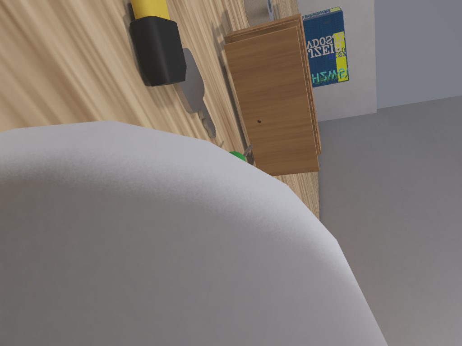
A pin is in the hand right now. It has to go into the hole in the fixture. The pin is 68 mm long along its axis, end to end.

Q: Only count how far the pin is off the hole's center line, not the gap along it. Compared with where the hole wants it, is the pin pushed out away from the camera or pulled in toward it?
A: Pulled in
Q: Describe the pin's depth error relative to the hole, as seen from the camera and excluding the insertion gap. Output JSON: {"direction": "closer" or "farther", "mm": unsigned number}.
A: {"direction": "closer", "mm": 1.5}
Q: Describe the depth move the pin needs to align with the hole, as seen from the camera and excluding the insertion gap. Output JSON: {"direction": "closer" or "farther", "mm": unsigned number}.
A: {"direction": "farther", "mm": 1.5}
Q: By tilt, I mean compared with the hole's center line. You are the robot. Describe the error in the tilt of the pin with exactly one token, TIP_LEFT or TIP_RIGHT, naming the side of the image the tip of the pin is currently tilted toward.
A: TIP_RIGHT
